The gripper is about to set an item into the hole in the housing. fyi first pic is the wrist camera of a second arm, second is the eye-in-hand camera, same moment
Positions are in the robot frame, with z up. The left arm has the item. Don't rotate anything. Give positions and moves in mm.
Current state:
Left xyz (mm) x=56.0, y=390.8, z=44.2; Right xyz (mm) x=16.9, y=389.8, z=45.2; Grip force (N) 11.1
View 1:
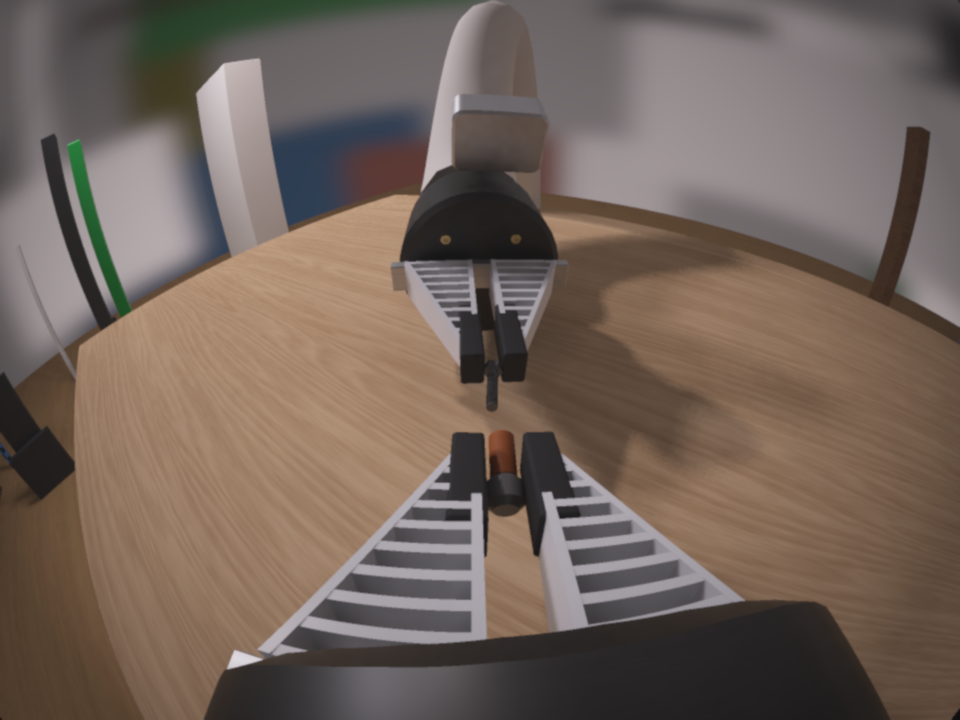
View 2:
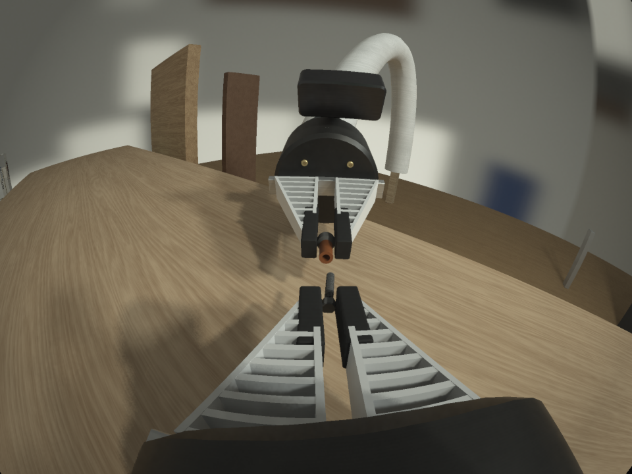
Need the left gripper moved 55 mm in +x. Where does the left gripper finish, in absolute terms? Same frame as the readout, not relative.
x=111.0, y=390.8, z=44.2

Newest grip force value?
11.1 N
